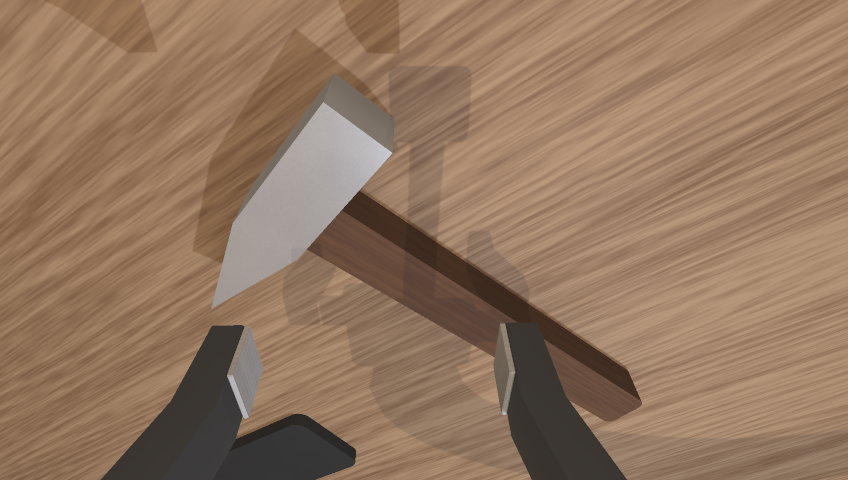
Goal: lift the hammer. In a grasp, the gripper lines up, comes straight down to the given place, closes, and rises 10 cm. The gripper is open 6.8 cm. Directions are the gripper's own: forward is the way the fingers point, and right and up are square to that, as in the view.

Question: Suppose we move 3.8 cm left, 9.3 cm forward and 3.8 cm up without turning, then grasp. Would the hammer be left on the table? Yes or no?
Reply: Yes
